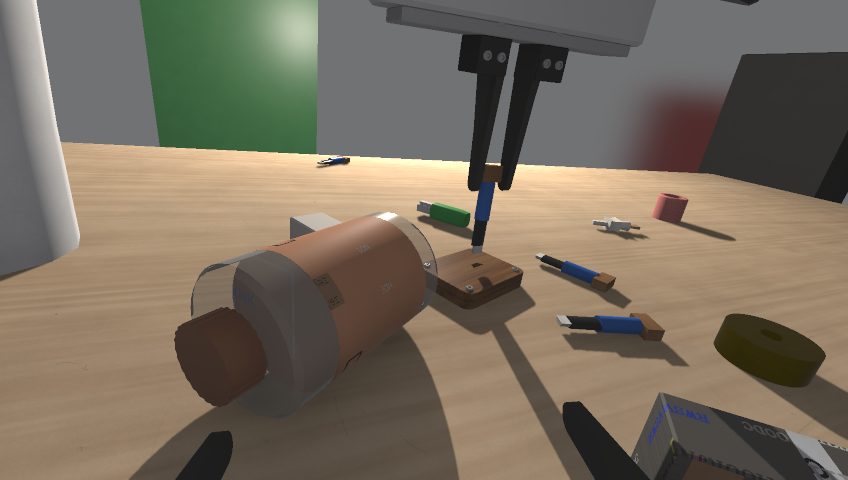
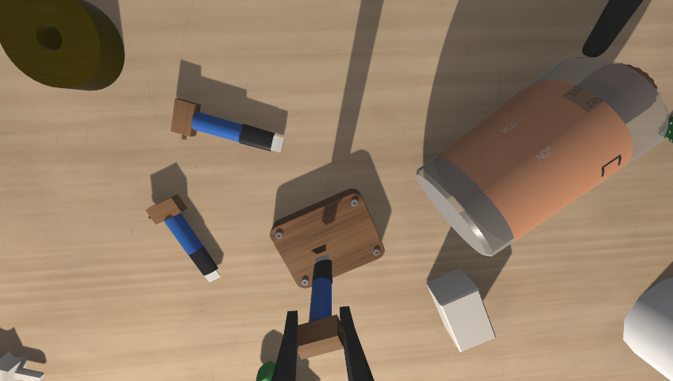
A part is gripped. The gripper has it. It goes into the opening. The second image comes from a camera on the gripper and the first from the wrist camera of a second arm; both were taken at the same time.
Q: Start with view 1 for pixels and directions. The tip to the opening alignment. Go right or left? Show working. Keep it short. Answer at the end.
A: Tip at (475,252), opening at (476,264)
Gap along the axis ≈ 8.5 mm
Pushed straight in, it lands at (473,264)
Its miss has a component of 2.8 px left
Scale that way ≈ 1.56 px/mm
Offset = 2.8 / 1.56 = 1.8 mm
Final answer: Right

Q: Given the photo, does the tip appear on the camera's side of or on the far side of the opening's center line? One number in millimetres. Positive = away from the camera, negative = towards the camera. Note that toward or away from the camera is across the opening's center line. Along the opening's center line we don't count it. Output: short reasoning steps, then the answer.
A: View 1: tip at (475,252), opening at (476,264)
View 2: tip at (323,257), opening at (320,249)
Let g be the gap along the axis, d the offset away from view 1's camera, and s the offset to the right in view 1
s ≈ -1.8 mm
In view 1 it looks 7.6 mm out along the axis: 0.92 g + 0.4 d = 7.6
In view 2 it looks 4.6 mm out along the axis: 0.48 g + 0.75 d - 0.46 s = 4.6
Solving: g = 8.4 mm, d = -0.4 mm
Final answer: -0.4

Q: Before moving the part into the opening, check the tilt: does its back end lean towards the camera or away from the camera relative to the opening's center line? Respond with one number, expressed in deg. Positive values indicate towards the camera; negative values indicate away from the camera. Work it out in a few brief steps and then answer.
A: If it were straight, the part would be seen about 68° from end-on
It's seen about 74° from end-on
Its back end leans 74 - 68 = 6° away from the camera, so its tip points towards the camera
Final answer: -6

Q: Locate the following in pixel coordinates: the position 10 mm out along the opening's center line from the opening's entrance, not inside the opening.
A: (479,250)

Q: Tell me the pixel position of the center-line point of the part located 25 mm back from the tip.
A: (482,214)

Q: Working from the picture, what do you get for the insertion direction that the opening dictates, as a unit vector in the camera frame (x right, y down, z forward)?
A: [-0.12, 0.92, 0.37]

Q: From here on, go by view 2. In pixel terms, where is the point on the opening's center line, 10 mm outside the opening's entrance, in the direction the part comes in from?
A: (320,258)

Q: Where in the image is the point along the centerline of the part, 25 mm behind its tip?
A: (321,289)

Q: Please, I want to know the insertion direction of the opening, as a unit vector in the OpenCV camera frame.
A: [-0.06, -0.28, 0.96]

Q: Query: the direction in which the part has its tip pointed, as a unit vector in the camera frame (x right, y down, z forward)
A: [-0.02, -0.36, 0.93]

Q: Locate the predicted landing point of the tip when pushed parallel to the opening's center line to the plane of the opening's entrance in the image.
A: (322,250)
